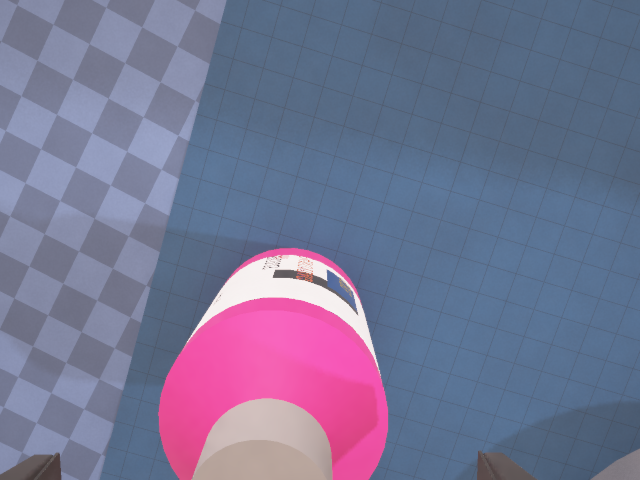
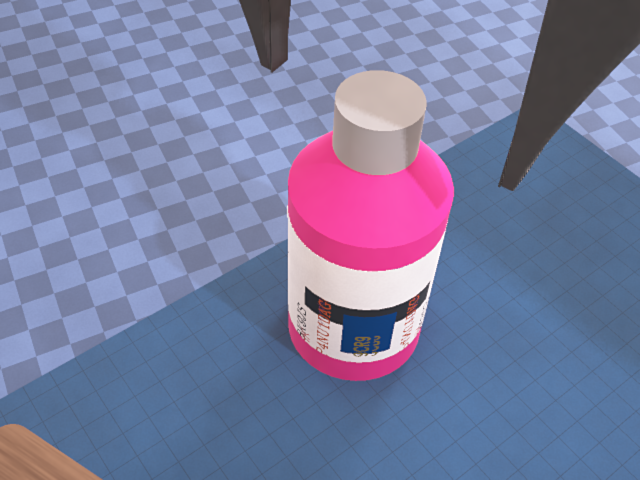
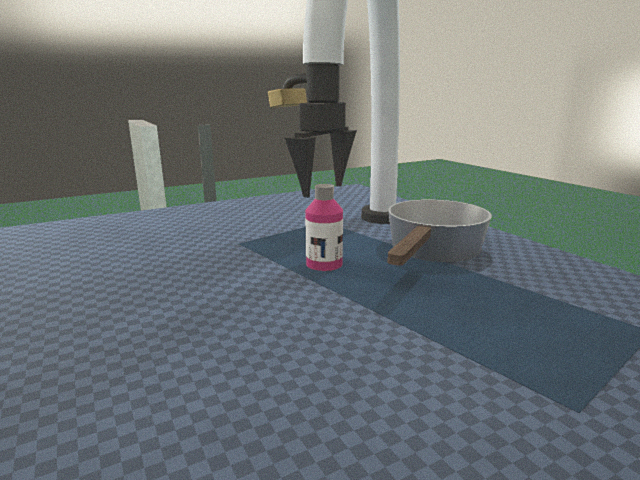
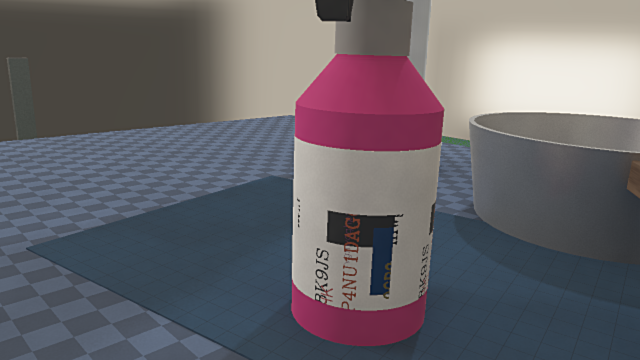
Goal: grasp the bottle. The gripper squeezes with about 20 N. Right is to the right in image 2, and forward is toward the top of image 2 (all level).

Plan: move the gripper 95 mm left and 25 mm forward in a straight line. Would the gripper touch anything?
Yes.
